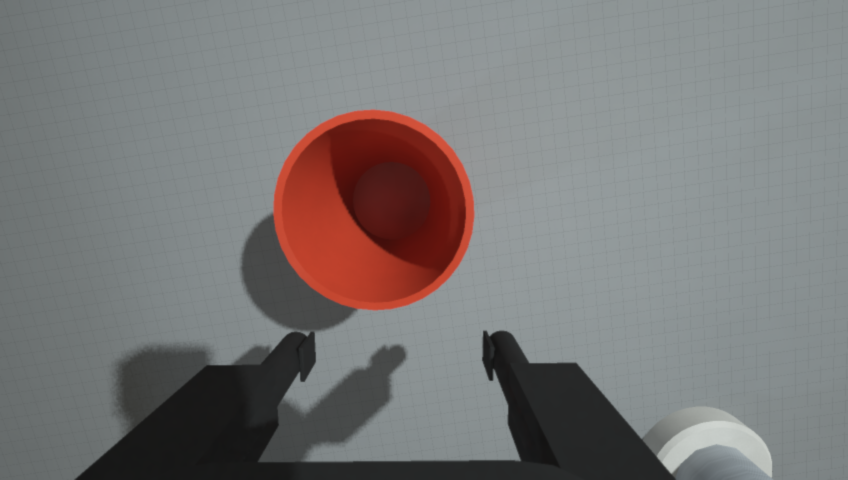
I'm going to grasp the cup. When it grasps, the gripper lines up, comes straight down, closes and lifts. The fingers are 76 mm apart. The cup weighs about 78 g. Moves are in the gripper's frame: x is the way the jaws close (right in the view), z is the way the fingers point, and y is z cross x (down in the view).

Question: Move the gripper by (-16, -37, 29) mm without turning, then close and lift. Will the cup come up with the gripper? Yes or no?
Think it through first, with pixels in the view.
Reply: Open fingertips: (295, 254) and (443, 253)
Their height above the table: 67 mm
Way in: a finger hits the cup at (451, 259).
Answer: No
